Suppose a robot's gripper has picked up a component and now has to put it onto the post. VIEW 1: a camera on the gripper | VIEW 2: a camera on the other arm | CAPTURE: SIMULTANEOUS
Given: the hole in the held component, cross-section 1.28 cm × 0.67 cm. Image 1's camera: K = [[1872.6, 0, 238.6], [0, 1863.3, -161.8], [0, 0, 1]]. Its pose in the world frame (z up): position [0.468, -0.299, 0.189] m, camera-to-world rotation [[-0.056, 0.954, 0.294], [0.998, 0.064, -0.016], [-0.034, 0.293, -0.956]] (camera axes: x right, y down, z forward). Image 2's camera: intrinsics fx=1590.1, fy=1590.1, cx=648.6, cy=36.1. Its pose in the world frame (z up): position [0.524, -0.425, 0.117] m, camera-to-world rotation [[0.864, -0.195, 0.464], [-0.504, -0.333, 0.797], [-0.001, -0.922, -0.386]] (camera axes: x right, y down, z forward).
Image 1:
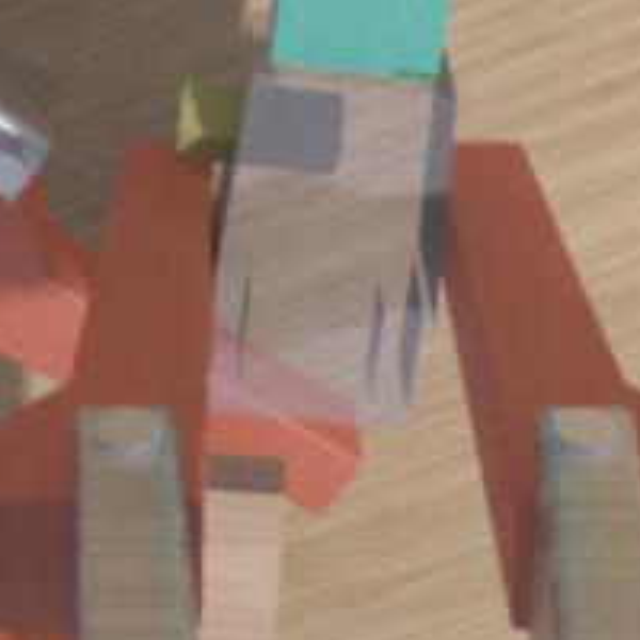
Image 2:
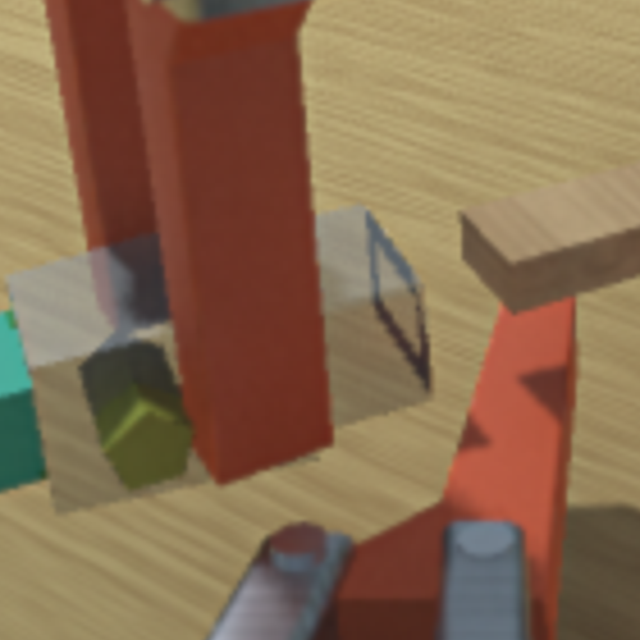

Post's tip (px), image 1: (223, 472)
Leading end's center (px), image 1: (302, 380)
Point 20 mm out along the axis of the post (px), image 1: (234, 288)
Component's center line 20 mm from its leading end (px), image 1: (329, 198)
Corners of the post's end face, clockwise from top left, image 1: (163, 449), (285, 458), (285, 495), (158, 486)
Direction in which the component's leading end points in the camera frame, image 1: [-0.12, 0.95, 0.29]
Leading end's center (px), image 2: (397, 298)
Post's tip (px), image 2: (485, 261)
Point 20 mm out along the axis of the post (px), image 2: (288, 317)
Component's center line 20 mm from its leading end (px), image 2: (197, 349)
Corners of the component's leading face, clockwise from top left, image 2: (363, 200), (425, 282), (434, 404), (373, 312)
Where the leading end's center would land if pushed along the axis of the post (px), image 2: (459, 280)
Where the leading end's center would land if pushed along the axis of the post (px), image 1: (297, 440)
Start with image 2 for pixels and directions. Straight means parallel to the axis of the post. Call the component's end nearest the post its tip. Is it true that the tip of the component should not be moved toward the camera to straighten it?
Yes
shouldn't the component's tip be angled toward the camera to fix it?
no
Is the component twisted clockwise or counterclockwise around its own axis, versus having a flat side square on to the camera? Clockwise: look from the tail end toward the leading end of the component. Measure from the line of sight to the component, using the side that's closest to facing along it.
Clockwise
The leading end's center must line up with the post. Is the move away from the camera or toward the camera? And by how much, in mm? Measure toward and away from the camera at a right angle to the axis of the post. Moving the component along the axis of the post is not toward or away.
9.2 mm toward
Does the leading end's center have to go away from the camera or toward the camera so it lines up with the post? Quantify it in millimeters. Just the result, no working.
9.2 mm toward
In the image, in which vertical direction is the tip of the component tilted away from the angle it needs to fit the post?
Down
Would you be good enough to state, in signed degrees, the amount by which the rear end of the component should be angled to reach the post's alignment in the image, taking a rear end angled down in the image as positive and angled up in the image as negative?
+2°
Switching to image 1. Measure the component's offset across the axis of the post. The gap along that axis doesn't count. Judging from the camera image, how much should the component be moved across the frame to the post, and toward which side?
7.0 mm toward the left
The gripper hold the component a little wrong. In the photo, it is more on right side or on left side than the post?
Right side
